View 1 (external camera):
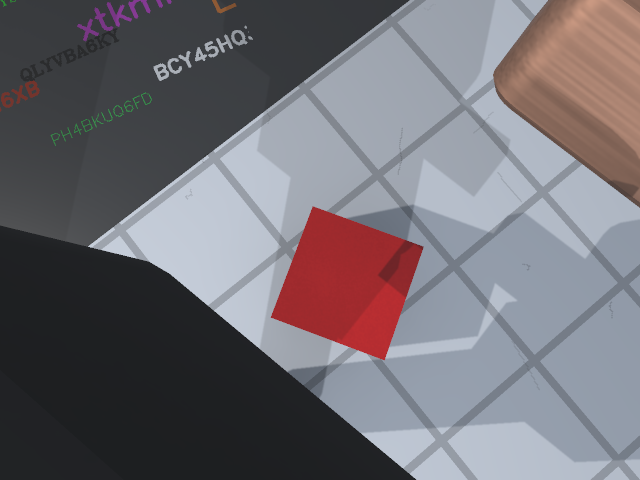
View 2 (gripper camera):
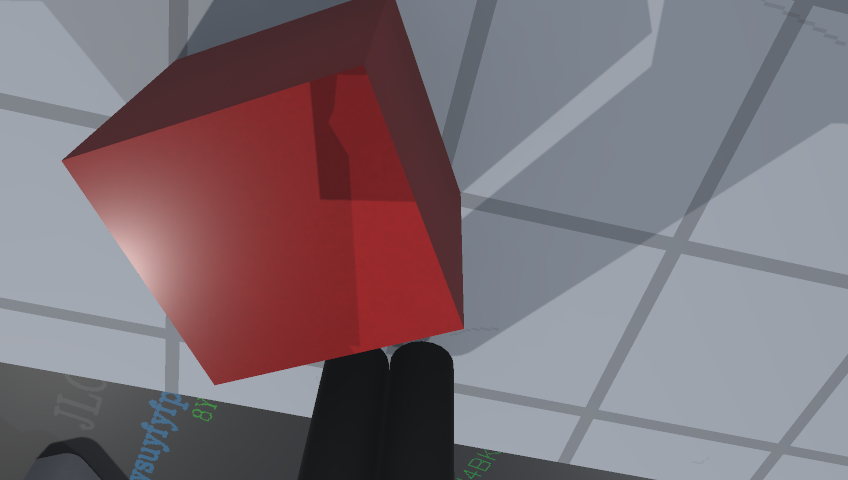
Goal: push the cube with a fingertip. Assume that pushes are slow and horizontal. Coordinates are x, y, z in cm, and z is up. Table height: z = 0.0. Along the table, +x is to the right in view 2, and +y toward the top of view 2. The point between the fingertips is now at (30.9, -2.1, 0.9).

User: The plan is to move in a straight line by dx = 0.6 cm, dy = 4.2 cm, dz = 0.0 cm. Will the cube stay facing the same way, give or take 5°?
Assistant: No
